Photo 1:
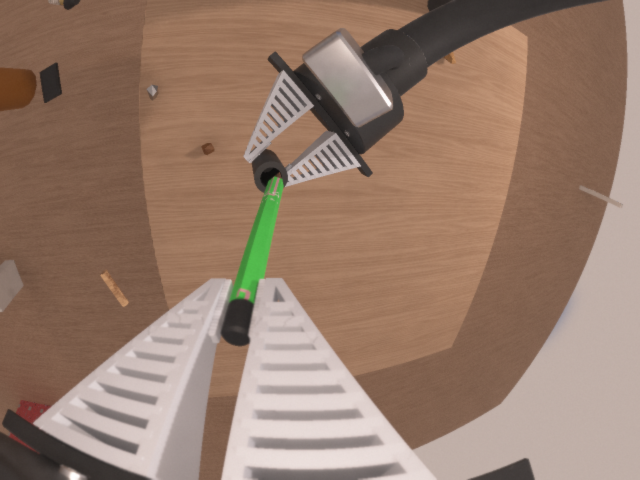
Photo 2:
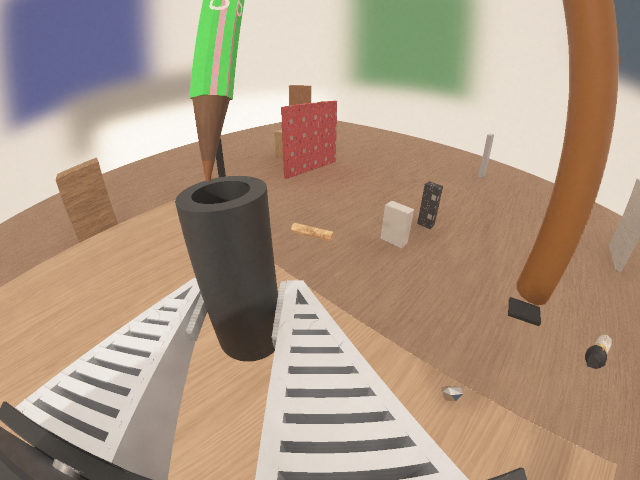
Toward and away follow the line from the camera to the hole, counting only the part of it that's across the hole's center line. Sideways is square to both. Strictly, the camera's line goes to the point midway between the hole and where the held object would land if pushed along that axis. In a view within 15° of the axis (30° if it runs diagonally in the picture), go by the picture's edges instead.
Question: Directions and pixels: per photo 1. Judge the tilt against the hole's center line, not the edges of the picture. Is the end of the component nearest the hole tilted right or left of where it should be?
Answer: right
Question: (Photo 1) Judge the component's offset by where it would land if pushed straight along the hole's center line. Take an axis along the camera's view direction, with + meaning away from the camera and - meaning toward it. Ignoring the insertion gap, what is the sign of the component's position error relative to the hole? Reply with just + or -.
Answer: -
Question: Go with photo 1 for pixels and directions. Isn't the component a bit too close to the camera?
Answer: Yes
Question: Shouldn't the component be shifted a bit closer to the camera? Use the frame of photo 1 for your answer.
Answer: No
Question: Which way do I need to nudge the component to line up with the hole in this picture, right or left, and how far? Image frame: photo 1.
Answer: Left, 6 mm
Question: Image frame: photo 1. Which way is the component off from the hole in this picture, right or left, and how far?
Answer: Right, 6 mm
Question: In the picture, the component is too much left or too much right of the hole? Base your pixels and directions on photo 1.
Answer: Too much right
